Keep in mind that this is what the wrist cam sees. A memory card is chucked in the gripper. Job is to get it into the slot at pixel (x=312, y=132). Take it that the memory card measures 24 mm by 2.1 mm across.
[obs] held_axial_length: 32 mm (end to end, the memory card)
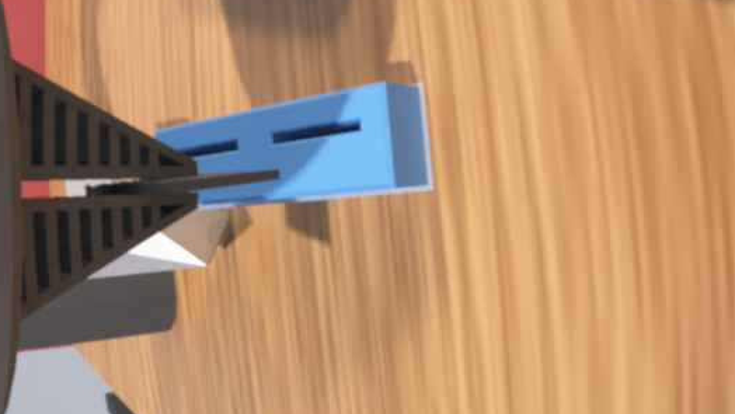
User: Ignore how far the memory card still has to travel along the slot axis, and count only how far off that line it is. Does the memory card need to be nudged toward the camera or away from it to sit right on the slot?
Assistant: Toward it
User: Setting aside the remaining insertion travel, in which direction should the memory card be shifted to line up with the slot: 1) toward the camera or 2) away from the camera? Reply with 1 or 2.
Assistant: 1
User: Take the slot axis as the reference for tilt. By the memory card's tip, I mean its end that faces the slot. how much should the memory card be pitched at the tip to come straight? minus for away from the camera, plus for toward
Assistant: +6.5°
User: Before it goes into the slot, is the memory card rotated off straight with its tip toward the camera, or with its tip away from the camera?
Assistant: It's rotated with its tip away from the camera.
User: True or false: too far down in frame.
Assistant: True
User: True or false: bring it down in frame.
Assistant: False
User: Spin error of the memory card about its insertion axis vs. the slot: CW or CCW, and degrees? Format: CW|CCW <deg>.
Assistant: CW 3.2
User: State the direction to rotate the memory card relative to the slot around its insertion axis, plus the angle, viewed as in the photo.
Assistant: counterclockwise, 3.2°
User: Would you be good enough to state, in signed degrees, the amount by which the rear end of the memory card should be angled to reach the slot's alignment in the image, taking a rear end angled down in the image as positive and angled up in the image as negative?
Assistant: -2.7°
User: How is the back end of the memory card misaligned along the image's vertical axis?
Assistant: Tilted down
